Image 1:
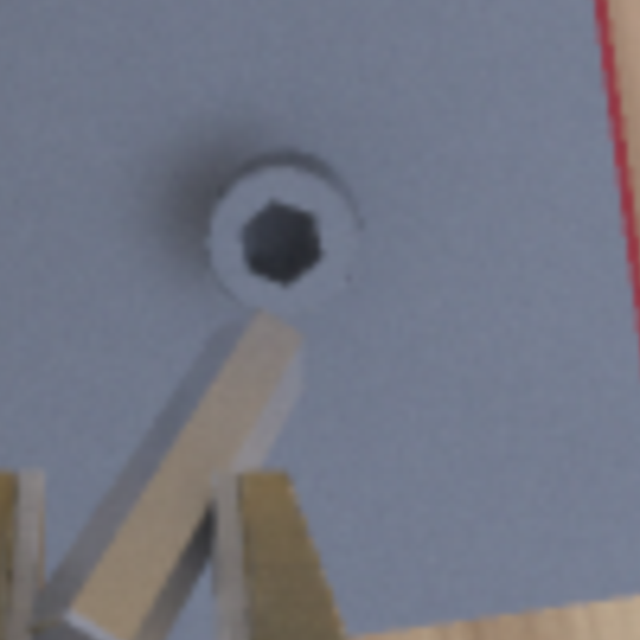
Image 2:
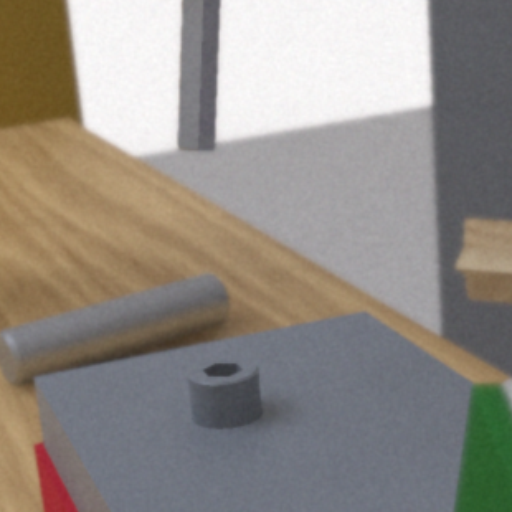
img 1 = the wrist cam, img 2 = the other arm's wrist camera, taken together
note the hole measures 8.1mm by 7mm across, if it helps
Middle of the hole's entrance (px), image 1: (280, 243)
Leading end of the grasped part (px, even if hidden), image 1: (261, 355)
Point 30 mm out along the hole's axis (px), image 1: (261, 315)
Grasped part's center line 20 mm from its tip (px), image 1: (199, 457)
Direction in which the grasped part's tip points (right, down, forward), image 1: [0.25, -0.42, 0.87]
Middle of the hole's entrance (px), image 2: (222, 369)
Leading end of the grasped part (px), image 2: (195, 150)
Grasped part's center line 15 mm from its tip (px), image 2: (198, 65)
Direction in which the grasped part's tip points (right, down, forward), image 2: [-0.03, 0.98, 0.19]
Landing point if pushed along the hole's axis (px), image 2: (218, 370)
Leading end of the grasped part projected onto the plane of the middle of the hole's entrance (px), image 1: (289, 245)
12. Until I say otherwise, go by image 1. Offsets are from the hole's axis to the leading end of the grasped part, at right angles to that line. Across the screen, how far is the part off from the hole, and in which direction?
0.8 mm to the right
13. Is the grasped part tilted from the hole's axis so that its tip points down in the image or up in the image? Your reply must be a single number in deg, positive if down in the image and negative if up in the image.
-7
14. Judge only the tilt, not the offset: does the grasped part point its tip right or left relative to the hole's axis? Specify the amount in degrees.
9° right
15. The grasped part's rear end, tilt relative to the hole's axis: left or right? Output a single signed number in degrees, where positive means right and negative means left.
-9
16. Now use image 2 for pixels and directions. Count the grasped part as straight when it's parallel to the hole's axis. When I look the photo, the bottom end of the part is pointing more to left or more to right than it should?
left
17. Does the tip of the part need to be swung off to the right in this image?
Yes.
